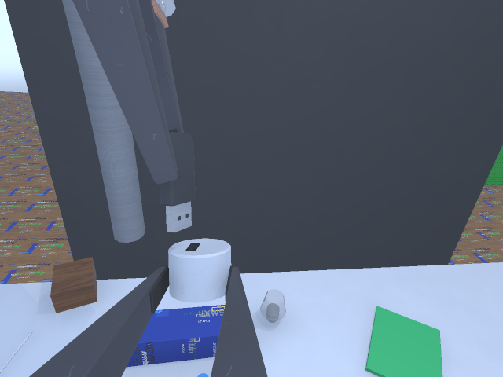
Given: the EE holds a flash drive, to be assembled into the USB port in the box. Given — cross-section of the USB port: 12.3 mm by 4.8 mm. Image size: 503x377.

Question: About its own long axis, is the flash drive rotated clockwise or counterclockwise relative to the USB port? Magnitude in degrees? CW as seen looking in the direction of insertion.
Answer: 24° clockwise
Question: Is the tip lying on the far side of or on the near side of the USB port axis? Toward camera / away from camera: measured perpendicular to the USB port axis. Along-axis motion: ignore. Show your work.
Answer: Tip at (179, 228), USB port at (193, 246)
Gap along the axis ≈ 10.2 mm
Pushed straight in, it lands at (180, 251)
Its miss has a component of 3.4 px to the near side
Scale that way ≈ 0.64 px/mm
Offset = 3.4 / 0.64 = 5.3 mm
Answer: near side
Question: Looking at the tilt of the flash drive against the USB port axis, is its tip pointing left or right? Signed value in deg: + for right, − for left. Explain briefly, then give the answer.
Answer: Tip at (179, 228)
30 mm back along its center line: (177, 161)
If it were straight, that would be at (178, 161)
The difference has a component of 0.5 px left
At about 2.38 px/mm, that's 0.5 / 2.38 = 0.2 mm
Its back end leans asin(0.2 / 30) = 0° that way
Answer: 0
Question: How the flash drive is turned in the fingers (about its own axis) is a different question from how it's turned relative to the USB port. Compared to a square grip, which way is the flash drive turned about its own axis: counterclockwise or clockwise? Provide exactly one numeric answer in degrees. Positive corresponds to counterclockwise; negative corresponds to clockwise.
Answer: -24
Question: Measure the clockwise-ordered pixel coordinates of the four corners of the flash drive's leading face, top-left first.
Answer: (166, 231), (184, 225), (192, 226), (174, 232)
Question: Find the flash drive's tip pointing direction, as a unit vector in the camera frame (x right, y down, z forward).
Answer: [0.00, 0.99, 0.13]
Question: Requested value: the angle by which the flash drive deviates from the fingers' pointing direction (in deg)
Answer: 16
